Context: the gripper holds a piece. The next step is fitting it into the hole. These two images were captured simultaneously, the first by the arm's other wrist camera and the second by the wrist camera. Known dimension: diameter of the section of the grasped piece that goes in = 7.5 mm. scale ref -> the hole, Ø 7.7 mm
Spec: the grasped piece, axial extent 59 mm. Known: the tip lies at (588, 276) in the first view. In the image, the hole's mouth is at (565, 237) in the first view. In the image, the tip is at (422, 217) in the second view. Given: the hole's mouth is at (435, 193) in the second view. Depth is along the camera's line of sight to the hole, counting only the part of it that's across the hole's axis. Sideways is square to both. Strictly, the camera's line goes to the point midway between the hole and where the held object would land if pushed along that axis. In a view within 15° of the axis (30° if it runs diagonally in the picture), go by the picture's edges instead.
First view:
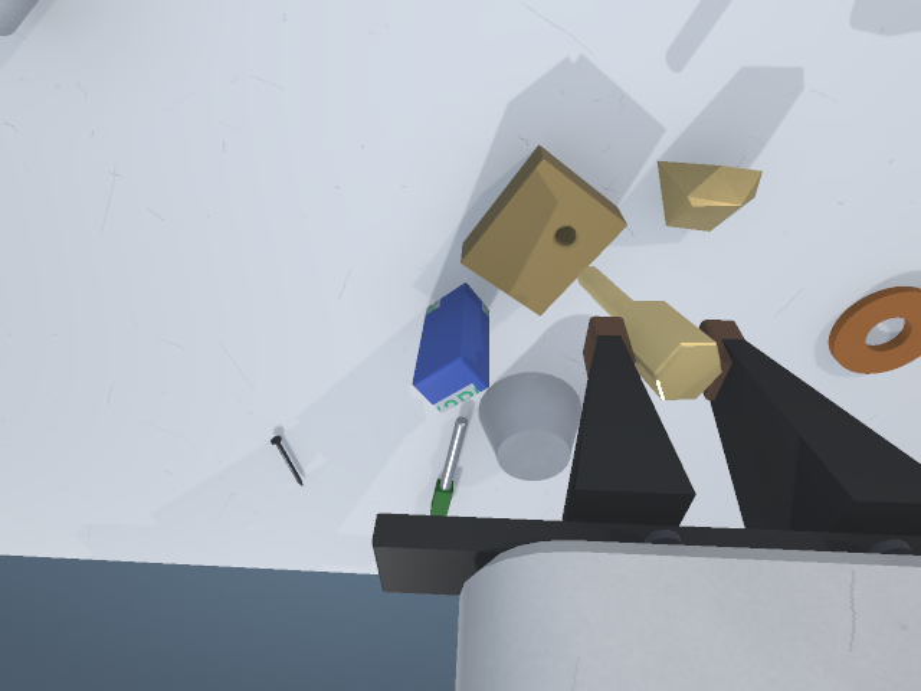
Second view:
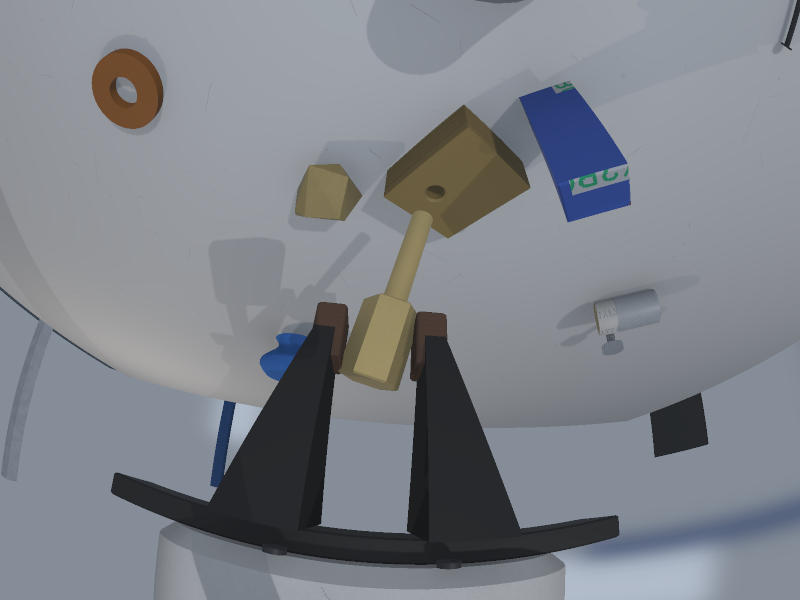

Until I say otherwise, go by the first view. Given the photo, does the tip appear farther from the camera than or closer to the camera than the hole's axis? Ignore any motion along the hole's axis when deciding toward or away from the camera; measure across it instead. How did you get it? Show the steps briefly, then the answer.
The first view: tip at (588, 276), hole at (565, 237)
The second view: tip at (422, 217), hole at (435, 193)
Let g be the gap along the axis, d the offset away from the first view's camera, and s the offset to the right in the first view
s ≈ 3.2 mm
In the first view it looks 14.5 mm out along the axis: 0.42 g + 0.91 d - 0.02 s = 14.5
In the second view it looks 8.4 mm out along the axis: 0.67 g - 0.72 d + 0.16 s = 8.4
Solving: g = 19.4 mm, d = 7.1 mm
Final answer: farther

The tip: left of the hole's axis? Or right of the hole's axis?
right
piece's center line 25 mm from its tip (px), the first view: (622, 309)
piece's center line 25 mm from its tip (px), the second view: (402, 277)
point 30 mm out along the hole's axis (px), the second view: (436, 252)
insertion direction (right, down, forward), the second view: [0.06, -0.86, 0.50]
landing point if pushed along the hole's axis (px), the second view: (423, 182)
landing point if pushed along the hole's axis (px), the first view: (580, 251)

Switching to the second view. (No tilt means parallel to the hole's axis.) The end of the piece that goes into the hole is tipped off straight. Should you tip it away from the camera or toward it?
away

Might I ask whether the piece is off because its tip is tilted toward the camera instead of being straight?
Yes
